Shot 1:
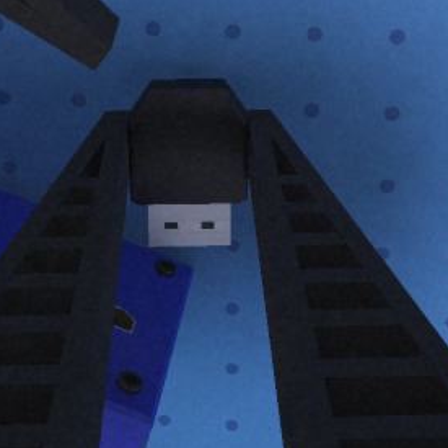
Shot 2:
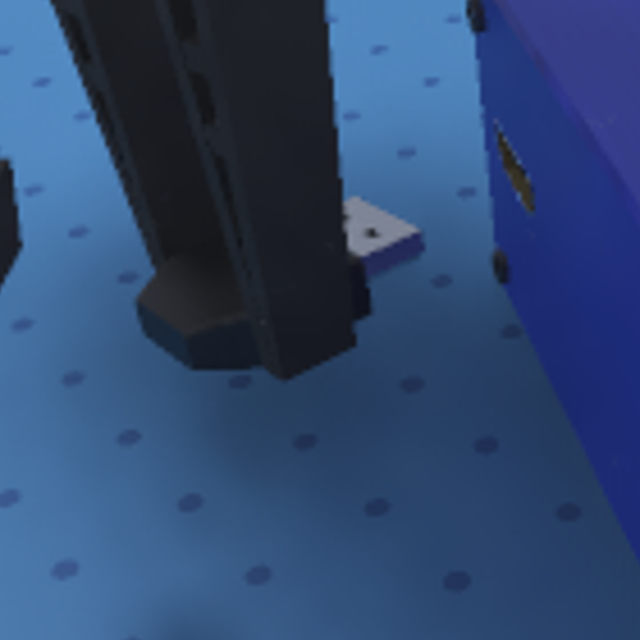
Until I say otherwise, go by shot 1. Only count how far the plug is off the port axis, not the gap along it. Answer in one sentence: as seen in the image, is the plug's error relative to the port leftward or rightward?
Its error is rightward.
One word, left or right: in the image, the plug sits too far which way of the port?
right
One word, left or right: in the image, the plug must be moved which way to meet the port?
left
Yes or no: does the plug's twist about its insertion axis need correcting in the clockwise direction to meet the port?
Yes
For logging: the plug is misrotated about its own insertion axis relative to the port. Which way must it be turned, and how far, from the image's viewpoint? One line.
clockwise 9 degrees
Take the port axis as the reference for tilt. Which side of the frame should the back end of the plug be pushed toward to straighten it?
Right
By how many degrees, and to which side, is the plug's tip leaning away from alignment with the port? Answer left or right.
21 degrees, right
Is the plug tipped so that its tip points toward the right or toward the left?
Its tip points toward the right.
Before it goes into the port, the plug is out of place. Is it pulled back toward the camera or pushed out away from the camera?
Pushed out
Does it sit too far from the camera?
Yes.
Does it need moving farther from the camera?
No.
